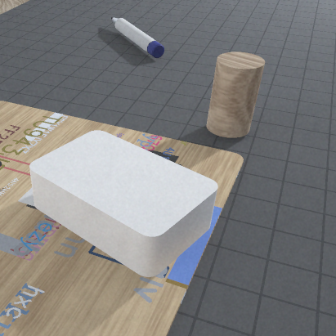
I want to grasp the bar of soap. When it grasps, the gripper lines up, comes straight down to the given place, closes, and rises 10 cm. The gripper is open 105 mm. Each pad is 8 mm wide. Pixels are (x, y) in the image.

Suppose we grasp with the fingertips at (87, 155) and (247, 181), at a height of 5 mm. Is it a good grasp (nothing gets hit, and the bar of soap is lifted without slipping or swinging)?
No
